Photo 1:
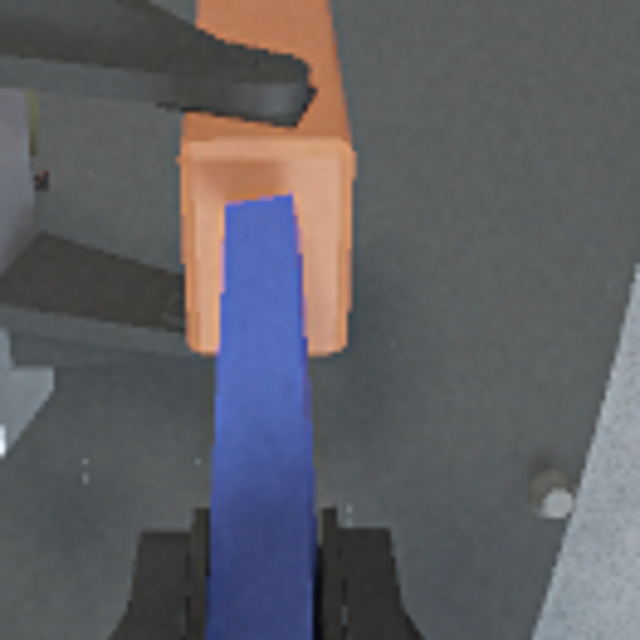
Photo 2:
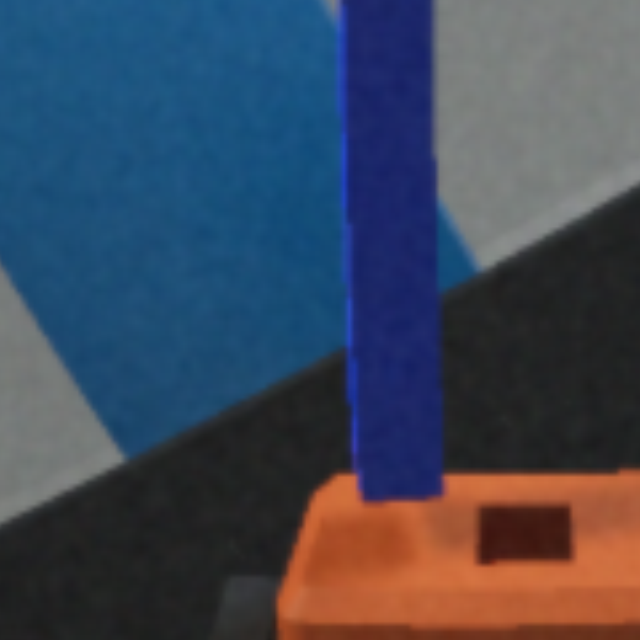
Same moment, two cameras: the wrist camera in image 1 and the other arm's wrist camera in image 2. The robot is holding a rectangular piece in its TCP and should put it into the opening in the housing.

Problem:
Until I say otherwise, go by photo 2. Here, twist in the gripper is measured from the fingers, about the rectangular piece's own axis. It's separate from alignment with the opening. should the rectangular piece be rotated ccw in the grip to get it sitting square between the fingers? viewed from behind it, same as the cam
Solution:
no
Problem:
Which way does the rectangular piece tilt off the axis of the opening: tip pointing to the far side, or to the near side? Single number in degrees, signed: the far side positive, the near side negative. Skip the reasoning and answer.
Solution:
0
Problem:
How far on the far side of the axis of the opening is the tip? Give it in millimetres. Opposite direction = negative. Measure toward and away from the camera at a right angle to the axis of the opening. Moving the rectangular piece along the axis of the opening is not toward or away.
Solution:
0.9
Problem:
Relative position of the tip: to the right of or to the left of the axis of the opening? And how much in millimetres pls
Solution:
Left, 9.9 mm
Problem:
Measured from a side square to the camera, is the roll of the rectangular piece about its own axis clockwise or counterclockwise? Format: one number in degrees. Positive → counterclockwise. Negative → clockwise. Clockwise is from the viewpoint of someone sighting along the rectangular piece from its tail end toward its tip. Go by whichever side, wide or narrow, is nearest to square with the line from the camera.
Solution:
4
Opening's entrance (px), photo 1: (260, 258)
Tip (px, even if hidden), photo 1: (263, 216)
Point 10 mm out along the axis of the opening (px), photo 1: (260, 298)
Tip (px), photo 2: (397, 479)
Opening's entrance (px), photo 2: (524, 532)
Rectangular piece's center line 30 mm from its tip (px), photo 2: (385, 101)
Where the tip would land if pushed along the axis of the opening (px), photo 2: (399, 530)
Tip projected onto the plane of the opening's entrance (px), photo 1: (262, 199)
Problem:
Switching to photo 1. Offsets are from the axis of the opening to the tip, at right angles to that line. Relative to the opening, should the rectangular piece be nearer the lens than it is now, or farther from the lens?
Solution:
Farther
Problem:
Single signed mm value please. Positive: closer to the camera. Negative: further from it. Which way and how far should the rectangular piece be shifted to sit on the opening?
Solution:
-10.0
